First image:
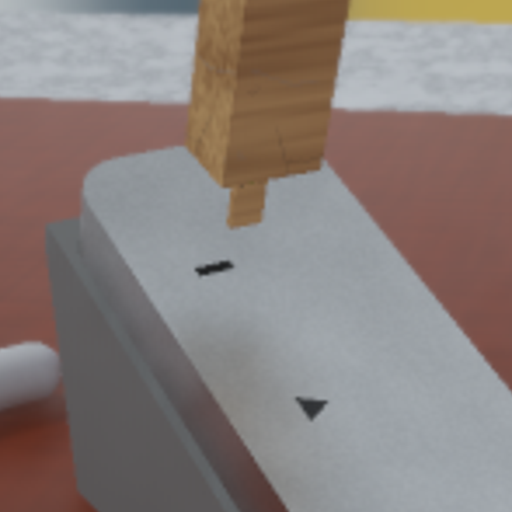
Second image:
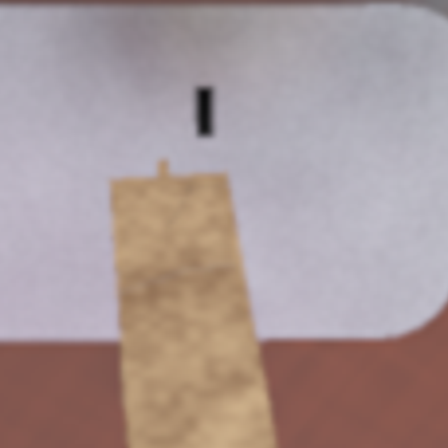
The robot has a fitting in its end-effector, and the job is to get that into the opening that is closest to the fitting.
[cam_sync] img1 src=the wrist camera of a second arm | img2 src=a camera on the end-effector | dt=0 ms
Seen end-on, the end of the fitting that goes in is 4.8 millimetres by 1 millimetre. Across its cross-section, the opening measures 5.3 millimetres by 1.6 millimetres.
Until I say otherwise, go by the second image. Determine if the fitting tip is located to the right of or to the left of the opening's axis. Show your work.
Leading end at [163, 181], opening at [204, 112]
Gap along the axis ≈ 10.8 mm
Pushed straight in, it lands at [165, 122]
Its miss has a component of 38.7 px to the left
Scale that way ≈ 10.37 px/mm
Offset = 38.7 / 10.37 = 3.7 mm
Answer: Left
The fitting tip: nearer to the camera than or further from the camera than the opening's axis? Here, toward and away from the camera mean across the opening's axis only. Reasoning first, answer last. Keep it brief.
The second image: leading end at [163, 181], opening at [204, 112]
The first image: leading end at [244, 224], opening at [214, 268]
Let g be the gap along the axis, d the offset away from the second image's camera, and s the offset to the right in the second image
s ≈ -3.7 mm
In the second image it looks 6.2 mm out along the axis: 0.48 g + 0.88 d + 0.02 s = 6.2
In the first image it looks 6.4 mm out along the axis: 0.75 g + 0.33 d + 0.57 s = 6.4
Solving: g = 10.8 mm, d = 1.2 mm
Answer: Further
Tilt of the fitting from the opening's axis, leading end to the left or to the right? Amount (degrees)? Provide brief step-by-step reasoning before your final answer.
Leading end at [163, 181]
30 mm back along its center line: [188, 392]
If it were straight, that would be at [154, 385]
The difference has a component of 34.7 px to the right
At about 12.92 px/mm, that's 34.7 / 12.92 = 2.7 mm
Its tail end leans asin(2.7 / 30) = 5° that way, so its leading end points to the left
Answer: 5° left
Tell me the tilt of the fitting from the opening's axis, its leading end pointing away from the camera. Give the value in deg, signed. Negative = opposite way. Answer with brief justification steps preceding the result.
Leading end at [163, 181]
30 mm back along its center line: [188, 392]
If it were straight, that would be at [154, 385]
The difference has a component of 7.6 px further from the camera
At about 10.09 px/mm, that's 7.6 / 10.09 = 0.8 mm
Its tail end leans asin(0.8 / 30) = 2° that way, so its leading end points nearer to the camera
Answer: -2
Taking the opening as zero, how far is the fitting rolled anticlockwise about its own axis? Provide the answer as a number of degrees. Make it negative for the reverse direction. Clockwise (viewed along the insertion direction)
0
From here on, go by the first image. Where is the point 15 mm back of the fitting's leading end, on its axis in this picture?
[257, 125]
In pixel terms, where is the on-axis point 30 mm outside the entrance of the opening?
[242, 88]
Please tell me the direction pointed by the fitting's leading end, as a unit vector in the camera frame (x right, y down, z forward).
[-0.19, 0.74, 0.64]
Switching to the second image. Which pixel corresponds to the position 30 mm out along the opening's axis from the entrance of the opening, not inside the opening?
[203, 293]
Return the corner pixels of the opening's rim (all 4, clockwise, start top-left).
[196, 87], [212, 87], [213, 137], [196, 137]
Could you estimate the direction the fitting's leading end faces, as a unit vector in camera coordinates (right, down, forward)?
[-0.10, -0.68, 0.73]
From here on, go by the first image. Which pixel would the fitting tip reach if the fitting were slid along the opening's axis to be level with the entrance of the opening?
[233, 284]
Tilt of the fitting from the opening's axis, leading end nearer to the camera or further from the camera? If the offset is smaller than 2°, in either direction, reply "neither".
Nearer
